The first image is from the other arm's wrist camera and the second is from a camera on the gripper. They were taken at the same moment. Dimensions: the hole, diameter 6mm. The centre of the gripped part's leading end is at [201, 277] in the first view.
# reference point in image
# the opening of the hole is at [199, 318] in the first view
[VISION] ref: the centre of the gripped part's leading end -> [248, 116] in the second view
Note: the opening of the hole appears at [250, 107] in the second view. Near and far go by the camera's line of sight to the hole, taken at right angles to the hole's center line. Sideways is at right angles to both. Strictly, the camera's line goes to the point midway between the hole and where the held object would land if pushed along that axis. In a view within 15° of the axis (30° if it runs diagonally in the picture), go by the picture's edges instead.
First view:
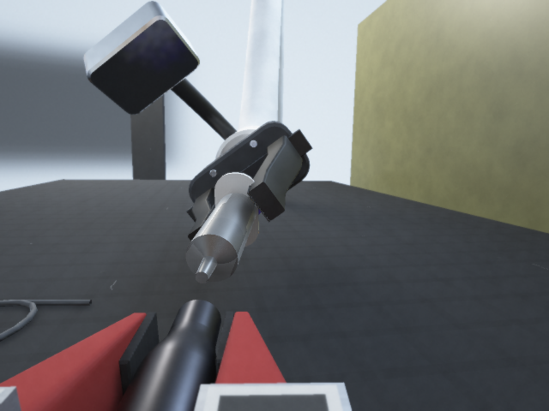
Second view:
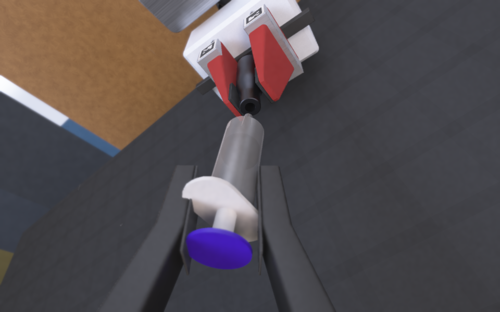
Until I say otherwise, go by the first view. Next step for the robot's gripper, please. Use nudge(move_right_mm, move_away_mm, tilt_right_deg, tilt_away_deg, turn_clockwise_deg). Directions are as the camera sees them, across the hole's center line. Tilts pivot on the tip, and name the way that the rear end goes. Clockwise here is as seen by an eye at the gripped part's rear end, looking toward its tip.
nudge(3.4, 3.5, -4, 6, 0)
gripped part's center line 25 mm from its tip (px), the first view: [219, 243]
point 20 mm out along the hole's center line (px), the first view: [210, 284]
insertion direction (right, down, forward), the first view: [0.02, 0.25, -0.97]
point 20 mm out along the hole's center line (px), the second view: [250, 129]
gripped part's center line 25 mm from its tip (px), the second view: [241, 148]
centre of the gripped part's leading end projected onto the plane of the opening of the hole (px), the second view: [248, 99]
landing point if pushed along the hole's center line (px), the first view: [191, 304]
